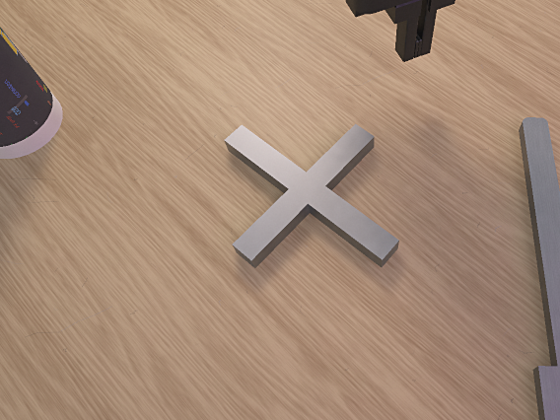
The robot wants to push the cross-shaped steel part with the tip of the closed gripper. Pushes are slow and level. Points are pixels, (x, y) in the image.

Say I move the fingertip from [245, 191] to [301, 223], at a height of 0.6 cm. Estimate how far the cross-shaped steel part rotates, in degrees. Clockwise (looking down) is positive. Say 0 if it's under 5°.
-23
